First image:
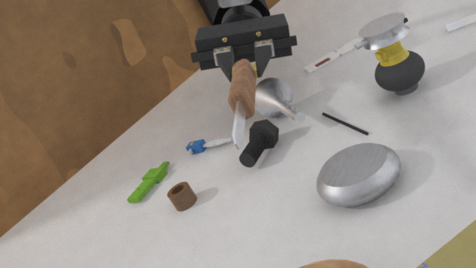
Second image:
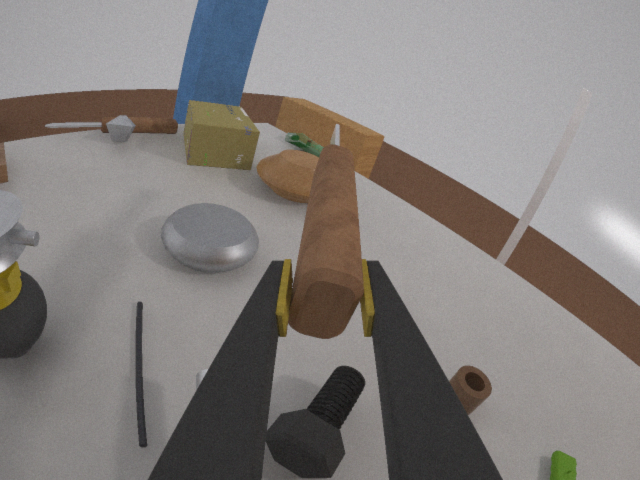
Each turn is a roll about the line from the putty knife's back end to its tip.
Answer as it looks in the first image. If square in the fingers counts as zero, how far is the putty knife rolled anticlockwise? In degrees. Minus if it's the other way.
17
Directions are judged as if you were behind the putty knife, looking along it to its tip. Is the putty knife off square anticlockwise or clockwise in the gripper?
clockwise
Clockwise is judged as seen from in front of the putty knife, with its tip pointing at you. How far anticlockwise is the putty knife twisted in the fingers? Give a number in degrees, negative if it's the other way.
17
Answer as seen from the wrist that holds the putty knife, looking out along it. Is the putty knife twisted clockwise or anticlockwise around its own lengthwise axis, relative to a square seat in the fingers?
clockwise
